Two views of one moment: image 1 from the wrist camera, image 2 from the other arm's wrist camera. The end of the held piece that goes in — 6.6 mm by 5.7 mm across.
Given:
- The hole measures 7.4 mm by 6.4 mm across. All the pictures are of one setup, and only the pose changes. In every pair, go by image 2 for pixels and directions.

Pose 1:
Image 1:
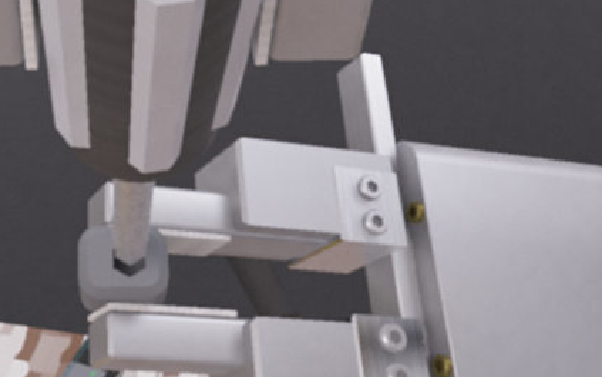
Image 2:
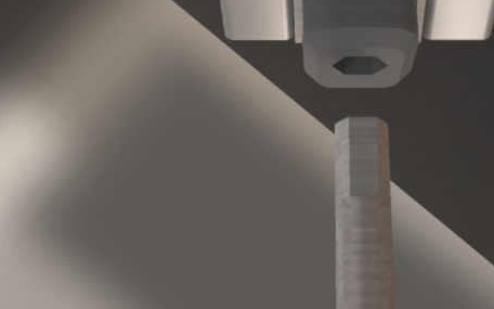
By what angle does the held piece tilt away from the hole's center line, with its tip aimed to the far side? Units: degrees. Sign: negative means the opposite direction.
0.0
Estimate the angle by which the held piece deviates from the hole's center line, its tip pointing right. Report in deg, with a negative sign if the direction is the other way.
0.0
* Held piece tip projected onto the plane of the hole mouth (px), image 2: (360, 65)
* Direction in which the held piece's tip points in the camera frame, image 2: [0.00, -0.90, 0.43]

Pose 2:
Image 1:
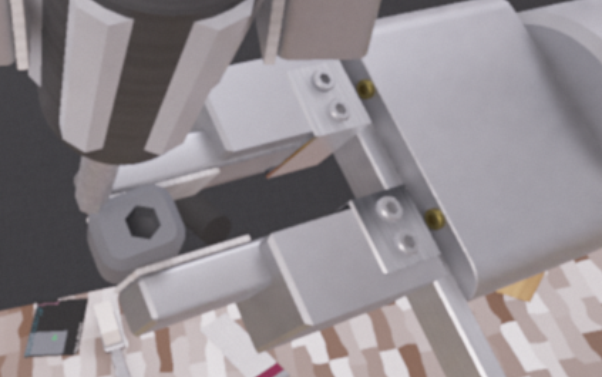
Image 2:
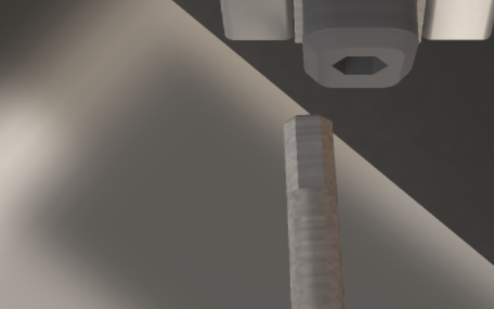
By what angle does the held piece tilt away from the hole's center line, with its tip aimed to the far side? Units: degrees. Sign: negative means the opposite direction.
0.9
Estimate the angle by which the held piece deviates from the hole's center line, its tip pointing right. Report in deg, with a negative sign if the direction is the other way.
-3.6
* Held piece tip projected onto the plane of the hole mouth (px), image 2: (308, 88)
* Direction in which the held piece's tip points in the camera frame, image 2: [-0.06, -0.89, 0.45]

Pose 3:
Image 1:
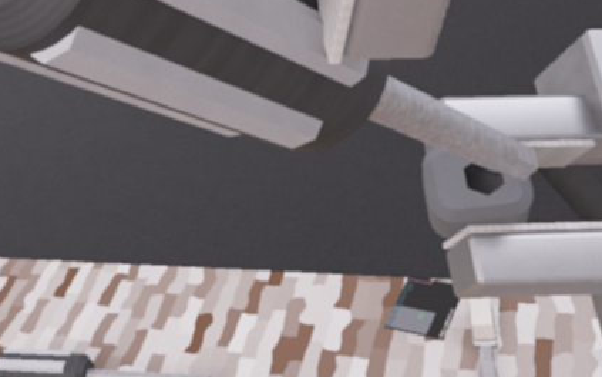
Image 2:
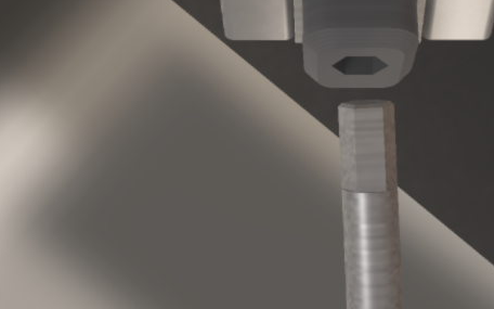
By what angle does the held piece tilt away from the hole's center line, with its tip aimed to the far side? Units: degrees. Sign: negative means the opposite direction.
-24.9
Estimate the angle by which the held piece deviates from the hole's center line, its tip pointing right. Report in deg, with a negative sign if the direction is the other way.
-1.1
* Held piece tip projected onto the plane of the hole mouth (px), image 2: (364, 48)
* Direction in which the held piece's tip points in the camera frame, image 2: [-0.04, -1.00, 0.02]

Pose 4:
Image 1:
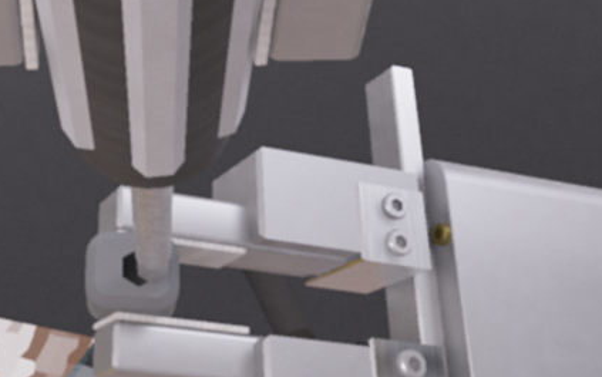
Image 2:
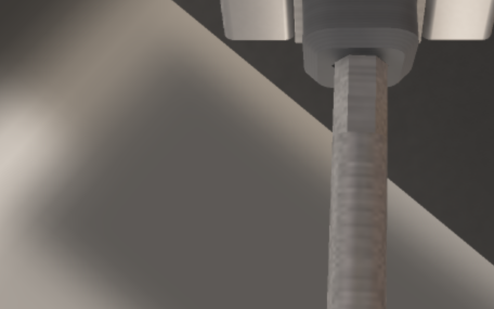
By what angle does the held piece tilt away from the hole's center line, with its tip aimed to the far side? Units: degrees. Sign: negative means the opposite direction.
-2.4
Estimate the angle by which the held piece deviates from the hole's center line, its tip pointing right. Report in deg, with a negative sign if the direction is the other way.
2.3
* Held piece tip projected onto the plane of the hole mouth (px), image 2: (361, 57)
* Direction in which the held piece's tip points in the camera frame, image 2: [0.04, -0.92, 0.39]

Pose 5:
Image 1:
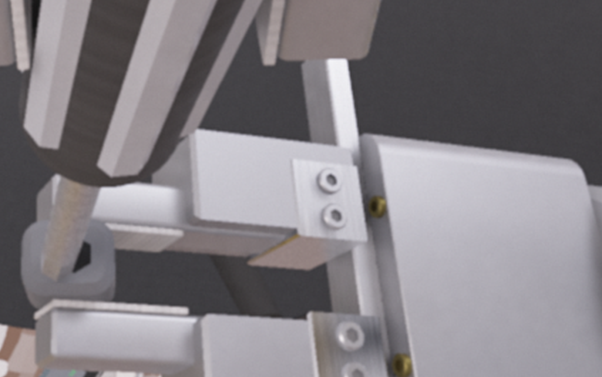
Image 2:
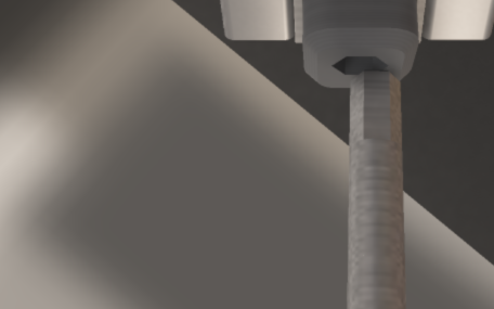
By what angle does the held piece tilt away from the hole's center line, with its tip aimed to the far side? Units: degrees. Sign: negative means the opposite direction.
7.8
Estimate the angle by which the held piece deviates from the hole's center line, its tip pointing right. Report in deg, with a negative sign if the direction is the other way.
1.4
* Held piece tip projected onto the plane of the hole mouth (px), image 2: (375, 75)
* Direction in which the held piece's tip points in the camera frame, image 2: [0.03, -0.83, 0.55]

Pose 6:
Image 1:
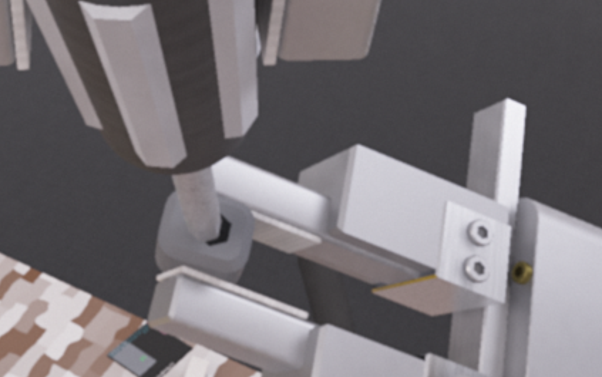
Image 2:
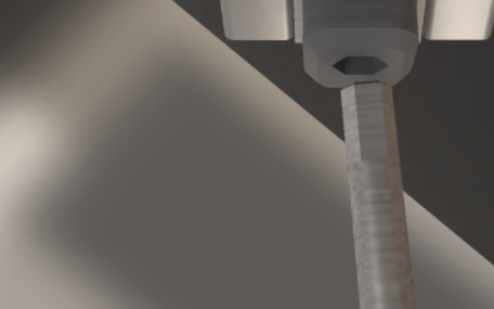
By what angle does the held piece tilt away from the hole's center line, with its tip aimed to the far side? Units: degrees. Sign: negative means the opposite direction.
-7.4
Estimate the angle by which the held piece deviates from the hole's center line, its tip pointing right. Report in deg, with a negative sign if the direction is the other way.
-4.1
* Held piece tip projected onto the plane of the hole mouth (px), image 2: (365, 70)
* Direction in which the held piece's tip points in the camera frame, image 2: [-0.08, -0.94, 0.32]
